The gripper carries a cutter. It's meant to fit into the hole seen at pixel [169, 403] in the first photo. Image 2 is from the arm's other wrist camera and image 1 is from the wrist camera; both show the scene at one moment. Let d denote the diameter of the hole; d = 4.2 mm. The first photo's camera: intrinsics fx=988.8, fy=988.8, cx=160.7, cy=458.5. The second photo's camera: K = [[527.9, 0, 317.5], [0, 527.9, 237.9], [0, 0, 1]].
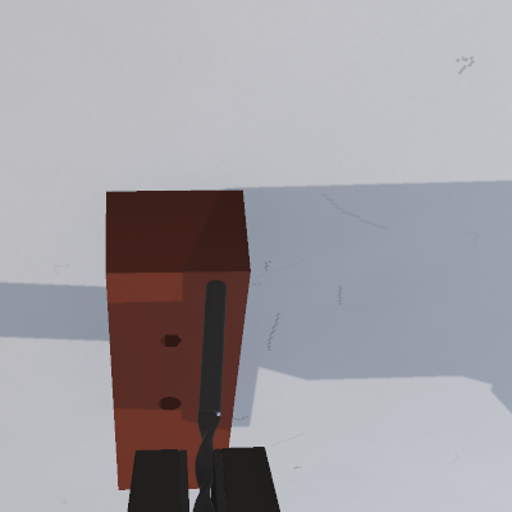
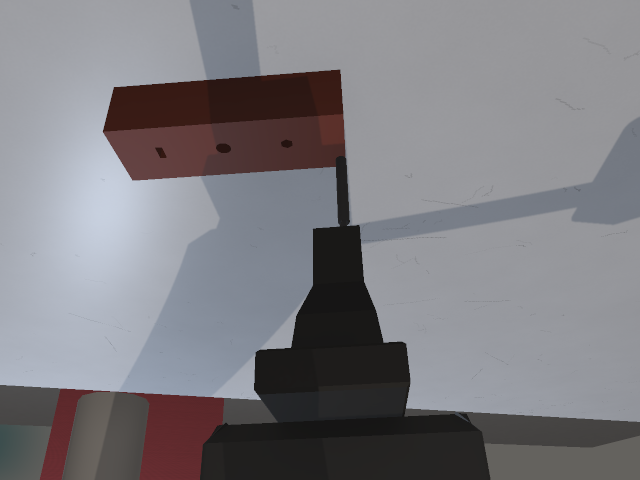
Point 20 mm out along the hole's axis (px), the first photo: (172, 502)
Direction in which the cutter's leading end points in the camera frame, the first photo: [0.07, -0.86, 0.51]
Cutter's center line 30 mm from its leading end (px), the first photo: (207, 457)
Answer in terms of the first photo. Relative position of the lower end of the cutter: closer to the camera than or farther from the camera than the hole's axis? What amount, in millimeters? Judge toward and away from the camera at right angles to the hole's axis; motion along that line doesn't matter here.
Closer, 32.4 mm
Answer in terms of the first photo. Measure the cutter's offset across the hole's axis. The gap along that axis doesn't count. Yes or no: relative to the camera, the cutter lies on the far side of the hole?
No
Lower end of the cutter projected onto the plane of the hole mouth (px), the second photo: (340, 155)
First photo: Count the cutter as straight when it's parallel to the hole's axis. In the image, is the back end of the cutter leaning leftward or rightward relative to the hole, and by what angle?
Leftward, 5.4°
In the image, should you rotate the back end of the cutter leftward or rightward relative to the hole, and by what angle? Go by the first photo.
Rightward, 5.4°
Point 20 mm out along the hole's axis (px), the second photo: (218, 206)
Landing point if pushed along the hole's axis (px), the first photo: (215, 278)
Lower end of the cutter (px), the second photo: (340, 159)
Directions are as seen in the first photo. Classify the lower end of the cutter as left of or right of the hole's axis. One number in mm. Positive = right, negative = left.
+8.6
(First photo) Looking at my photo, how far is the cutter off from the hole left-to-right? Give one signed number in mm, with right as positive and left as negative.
+8.6 mm
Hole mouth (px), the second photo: (223, 148)
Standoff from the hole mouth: 1.4 mm
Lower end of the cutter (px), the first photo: (216, 285)
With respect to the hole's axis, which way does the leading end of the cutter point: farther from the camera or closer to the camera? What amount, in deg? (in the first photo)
Closer, 0.3°
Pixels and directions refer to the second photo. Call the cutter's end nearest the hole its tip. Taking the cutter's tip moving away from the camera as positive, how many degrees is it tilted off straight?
5.3°
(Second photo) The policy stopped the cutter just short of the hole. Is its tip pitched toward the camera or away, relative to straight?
Its tip is pitched away from the camera.
